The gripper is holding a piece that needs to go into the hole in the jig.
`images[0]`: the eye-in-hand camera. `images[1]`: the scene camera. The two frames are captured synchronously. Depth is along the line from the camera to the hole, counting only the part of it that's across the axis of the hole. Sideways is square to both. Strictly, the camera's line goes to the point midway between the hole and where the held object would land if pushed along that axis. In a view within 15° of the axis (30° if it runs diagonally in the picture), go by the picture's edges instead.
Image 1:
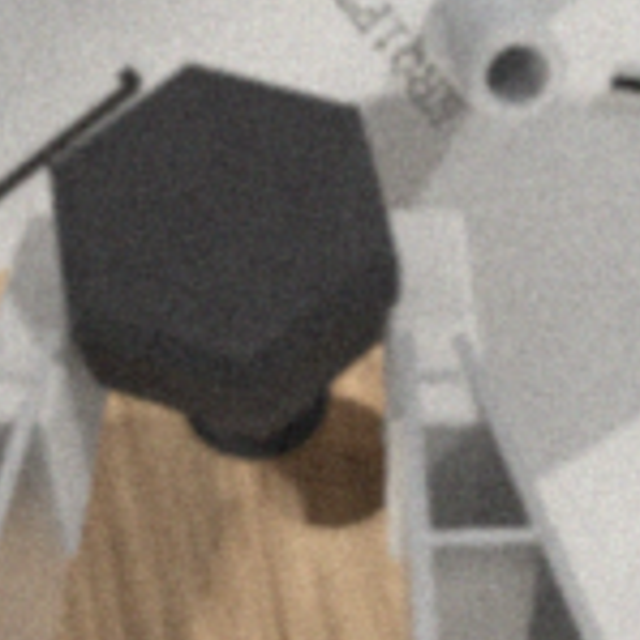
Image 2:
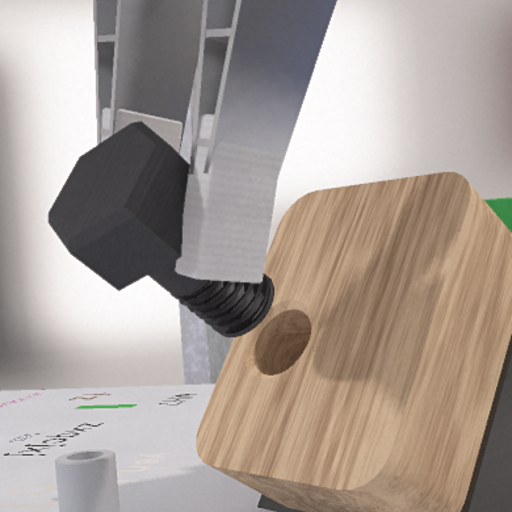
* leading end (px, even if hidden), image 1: (257, 392)
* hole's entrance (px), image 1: (331, 455)
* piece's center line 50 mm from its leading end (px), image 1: (219, 221)
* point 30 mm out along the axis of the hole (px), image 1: (340, 376)
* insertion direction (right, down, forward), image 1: [-0.03, 0.58, 0.81]
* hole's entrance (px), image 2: (277, 338)
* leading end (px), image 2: (244, 306)
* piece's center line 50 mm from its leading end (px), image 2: (110, 188)
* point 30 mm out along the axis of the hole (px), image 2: (205, 286)
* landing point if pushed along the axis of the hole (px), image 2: (300, 347)
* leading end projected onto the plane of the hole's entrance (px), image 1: (258, 452)
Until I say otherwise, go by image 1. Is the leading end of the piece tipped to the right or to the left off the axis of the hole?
right
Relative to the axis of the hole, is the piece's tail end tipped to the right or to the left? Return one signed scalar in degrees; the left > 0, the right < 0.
3
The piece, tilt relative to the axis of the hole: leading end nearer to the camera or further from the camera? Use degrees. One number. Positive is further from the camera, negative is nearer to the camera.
3
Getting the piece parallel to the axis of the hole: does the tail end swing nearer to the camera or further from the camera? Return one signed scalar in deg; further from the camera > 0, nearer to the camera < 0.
3
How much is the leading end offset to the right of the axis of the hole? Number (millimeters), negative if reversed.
-10.3
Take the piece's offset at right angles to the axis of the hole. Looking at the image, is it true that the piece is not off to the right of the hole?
Yes
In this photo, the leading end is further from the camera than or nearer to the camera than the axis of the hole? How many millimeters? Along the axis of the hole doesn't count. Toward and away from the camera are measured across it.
further, 0.1 mm
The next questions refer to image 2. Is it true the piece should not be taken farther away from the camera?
No
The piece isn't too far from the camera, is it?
No, it isn't.
